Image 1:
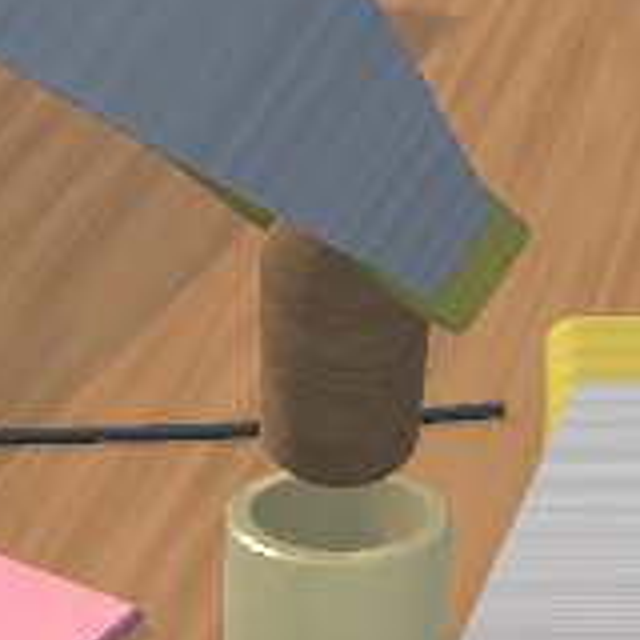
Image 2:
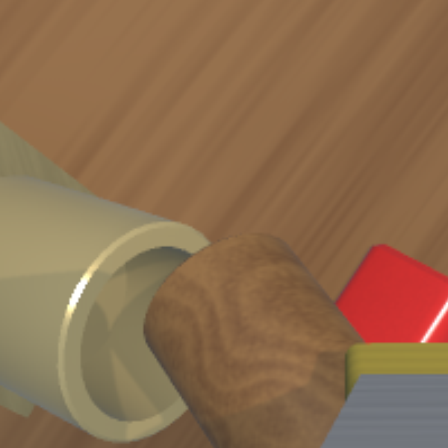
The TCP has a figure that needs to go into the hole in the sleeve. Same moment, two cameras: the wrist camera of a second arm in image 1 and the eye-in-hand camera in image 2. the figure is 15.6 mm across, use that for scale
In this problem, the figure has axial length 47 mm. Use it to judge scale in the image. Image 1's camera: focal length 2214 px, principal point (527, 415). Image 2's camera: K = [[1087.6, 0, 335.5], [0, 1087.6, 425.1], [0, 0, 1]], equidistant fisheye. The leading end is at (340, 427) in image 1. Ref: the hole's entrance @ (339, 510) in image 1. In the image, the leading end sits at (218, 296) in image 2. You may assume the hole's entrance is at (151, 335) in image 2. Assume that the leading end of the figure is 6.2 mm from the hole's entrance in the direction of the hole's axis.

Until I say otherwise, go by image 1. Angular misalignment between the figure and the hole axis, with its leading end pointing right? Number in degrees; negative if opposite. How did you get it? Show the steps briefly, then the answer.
Leading end at (340, 427)
20 mm back along its center line: (346, 288)
If it were straight, that would be at (345, 232)
The difference has a component of 3.0 px right
At about 10.91 px/mm, that's 3.0 / 10.91 = 0.3 mm
Its tail end leans asin(0.3 / 20) = 1° that way, so its leading end points left
Answer: -1
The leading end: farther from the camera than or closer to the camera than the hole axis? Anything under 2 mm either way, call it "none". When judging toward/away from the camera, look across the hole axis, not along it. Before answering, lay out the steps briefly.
Image 1: leading end at (340, 427), hole at (339, 510)
Image 2: leading end at (218, 296), hole at (151, 335)
Let g be the gap along the axis, d the offset away from image 1's camera, and s the offset to the right in image 1
s ≈ -0.1 mm
In image 1 it looks 8.1 mm out along the axis: 0.9 g + 0.44 d = 8.1
In image 2 it looks -5.6 mm across the axis (down is positive): -1.0 d - 0.08 s = -5.6
Solving: g = 6.3 mm, d = 5.6 mm
Answer: Farther
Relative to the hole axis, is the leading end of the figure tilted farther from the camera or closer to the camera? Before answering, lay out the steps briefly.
If it were straight, the figure would be seen about 66° from end-on
It's seen about 39° from end-on
Its tail end leans 66 - 39 = 27° closer to the camera, so its leading end points farther from the camera
Answer: Farther
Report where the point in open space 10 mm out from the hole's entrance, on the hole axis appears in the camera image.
(341, 415)
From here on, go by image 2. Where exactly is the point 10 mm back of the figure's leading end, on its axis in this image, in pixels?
(274, 374)
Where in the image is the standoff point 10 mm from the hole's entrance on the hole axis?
(227, 367)
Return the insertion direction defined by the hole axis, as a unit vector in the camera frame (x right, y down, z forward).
[-0.77, -0.34, 0.54]
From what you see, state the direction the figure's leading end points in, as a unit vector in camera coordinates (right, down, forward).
[-0.53, -0.73, 0.43]
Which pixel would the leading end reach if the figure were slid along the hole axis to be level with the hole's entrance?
(171, 278)
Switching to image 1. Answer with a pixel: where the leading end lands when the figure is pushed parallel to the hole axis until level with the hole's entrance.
(338, 485)
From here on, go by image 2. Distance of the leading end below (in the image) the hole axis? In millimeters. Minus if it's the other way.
-5.6
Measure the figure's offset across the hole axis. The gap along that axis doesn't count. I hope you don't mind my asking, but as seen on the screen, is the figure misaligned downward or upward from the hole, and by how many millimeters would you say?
Upward, 5.6 mm
